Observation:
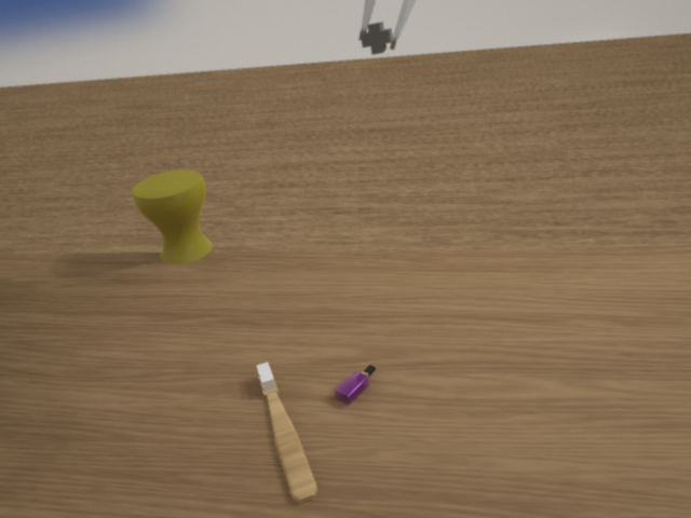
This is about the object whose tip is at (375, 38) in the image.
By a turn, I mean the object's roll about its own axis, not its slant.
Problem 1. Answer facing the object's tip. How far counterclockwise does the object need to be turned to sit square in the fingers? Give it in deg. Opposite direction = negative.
-25
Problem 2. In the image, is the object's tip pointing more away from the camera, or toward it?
toward
